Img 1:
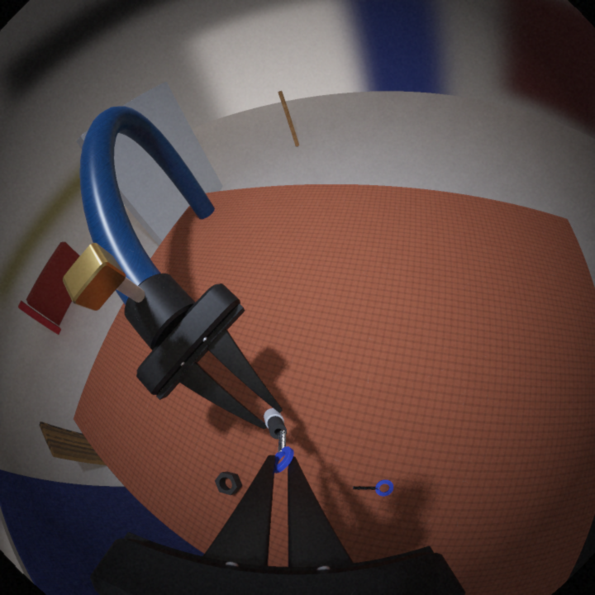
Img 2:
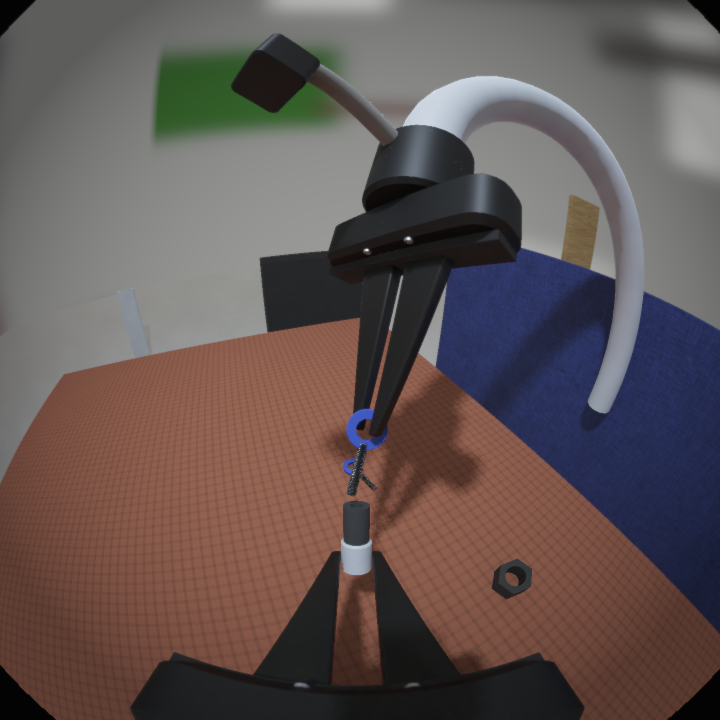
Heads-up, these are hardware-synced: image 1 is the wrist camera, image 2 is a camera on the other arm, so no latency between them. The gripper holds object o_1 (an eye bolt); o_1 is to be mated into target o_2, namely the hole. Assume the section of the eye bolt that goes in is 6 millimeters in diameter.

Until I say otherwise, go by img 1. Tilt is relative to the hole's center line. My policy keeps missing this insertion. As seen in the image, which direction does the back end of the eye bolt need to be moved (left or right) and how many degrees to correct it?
Right, 12 degrees

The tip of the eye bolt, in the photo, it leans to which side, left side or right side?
right

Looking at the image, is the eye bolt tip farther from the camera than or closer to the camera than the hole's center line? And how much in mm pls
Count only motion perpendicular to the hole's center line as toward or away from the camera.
0.7 mm closer

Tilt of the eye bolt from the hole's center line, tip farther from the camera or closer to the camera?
Closer

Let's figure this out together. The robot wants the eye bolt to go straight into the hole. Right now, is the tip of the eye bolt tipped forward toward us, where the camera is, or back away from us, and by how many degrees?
Forward toward us, 5 degrees.
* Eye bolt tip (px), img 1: (282, 432)
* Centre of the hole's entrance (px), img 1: (278, 431)
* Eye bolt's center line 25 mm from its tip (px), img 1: (281, 448)
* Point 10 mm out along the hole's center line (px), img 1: (279, 436)
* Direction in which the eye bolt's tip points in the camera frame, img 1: [-0.04, 0.03, 1.00]
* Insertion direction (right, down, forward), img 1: [-0.21, 0.17, 0.96]
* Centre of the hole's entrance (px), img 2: (356, 505)
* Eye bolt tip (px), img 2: (351, 494)
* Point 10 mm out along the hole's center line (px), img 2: (356, 489)
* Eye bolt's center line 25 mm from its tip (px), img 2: (361, 454)
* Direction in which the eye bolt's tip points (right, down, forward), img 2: [-0.23, 0.97, -0.10]
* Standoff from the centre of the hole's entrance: 6.7 mm
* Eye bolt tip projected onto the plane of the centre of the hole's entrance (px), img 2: (351, 504)
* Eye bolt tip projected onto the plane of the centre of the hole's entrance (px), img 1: (281, 430)
